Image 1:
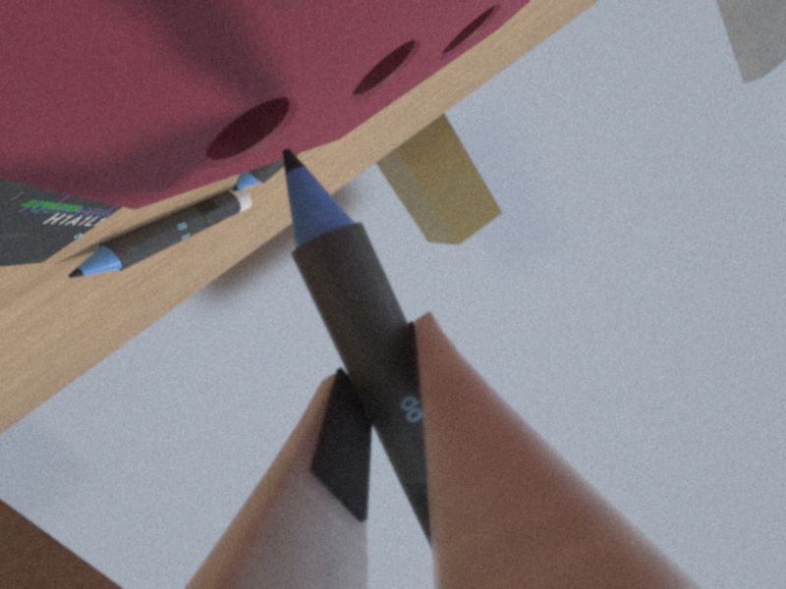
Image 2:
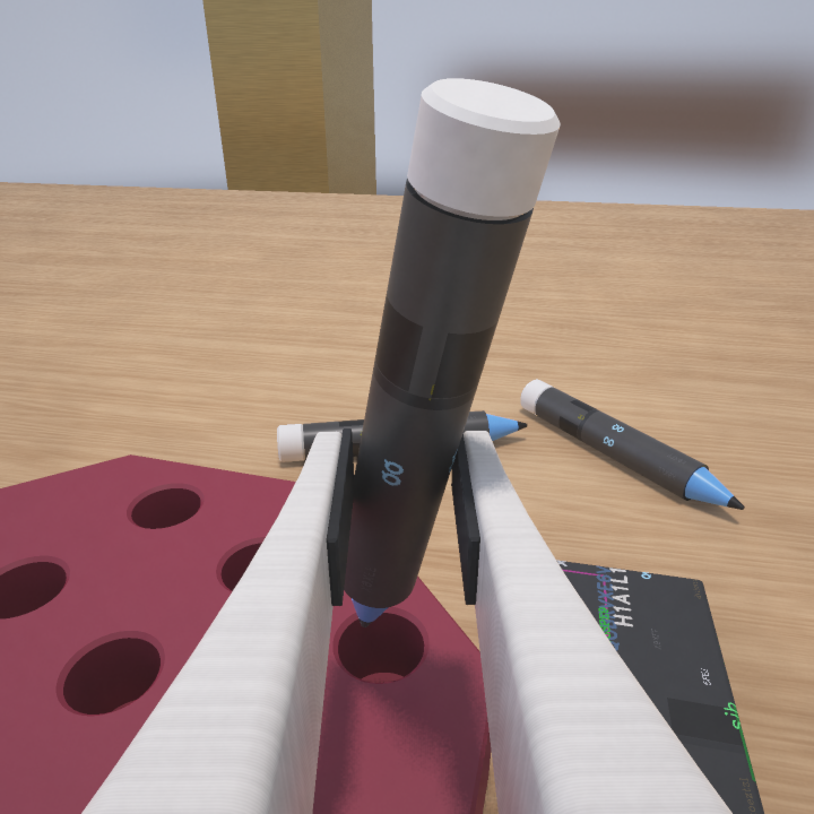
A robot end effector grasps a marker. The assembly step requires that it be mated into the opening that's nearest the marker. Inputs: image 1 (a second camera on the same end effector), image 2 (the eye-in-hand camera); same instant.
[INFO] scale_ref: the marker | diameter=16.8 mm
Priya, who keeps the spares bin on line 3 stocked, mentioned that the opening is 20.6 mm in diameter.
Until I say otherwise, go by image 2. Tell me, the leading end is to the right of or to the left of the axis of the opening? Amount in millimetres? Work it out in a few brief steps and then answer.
Leading end at (364, 624), opening at (381, 642)
Gap along the axis ≈ 6.3 mm
Pushed straight in, it lands at (365, 642)
Its miss has a component of 15.5 px to the left
Scale that way ≈ 4.21 px/mm
Offset = 15.5 / 4.21 = 3.7 mm
So: Left, 3.7 mm
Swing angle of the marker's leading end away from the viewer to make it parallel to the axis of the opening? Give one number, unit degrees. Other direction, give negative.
-12
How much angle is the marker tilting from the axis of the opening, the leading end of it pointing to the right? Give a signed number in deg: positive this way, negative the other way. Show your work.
Leading end at (364, 624)
50 mm back along its center line: (400, 479)
If it were straight, that would be at (355, 442)
The difference has a component of 42.0 px to the right
At about 5.29 px/mm, that's 42.0 / 5.29 = 7.9 mm
Its tail end leans asin(7.9 / 50) = 9° that way, so its leading end points to the left
So: -9
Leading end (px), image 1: (286, 150)
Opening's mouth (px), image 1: (253, 134)
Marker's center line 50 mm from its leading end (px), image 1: (383, 360)
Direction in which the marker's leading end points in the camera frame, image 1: [-0.41, -0.91, -0.07]
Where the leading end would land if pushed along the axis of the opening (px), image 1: (266, 123)
